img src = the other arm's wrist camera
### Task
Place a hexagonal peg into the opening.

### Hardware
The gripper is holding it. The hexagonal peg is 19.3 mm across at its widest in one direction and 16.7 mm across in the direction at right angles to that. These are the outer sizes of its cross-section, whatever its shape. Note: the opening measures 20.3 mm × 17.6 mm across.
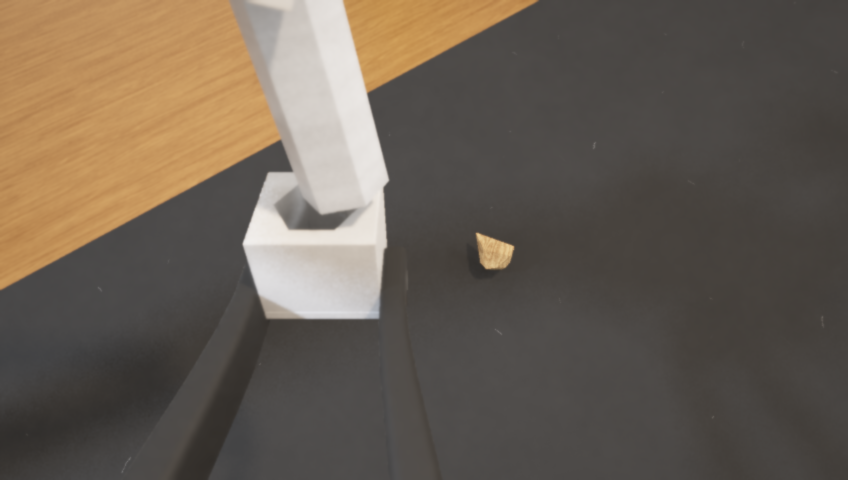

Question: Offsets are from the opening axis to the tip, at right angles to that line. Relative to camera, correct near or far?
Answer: Far
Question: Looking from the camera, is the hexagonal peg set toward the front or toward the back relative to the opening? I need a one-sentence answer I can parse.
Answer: It is set toward the front.
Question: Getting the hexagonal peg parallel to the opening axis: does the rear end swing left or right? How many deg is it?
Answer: right, 9 degrees
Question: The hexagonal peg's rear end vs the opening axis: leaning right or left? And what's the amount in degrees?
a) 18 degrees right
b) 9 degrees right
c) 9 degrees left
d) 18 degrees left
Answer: c
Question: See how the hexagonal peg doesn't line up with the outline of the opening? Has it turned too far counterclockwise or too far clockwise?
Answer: counterclockwise
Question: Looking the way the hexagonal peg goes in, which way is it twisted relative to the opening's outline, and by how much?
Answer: Counterclockwise, 4°
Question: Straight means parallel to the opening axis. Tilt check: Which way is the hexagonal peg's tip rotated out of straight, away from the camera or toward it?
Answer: The tip is rotated 8° toward the camera.
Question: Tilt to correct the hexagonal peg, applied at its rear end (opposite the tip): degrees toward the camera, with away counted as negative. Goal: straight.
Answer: 8°
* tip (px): (346, 190)
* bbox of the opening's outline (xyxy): [275, 181, 359, 230]
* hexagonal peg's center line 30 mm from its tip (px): (303, 55)
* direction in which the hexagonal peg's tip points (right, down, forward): [0.18, 0.78, 0.60]
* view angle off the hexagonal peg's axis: 60 degrees
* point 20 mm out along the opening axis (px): (304, 129)
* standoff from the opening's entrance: 6.1 mm
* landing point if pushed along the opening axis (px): (348, 211)
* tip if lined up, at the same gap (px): (313, 183)
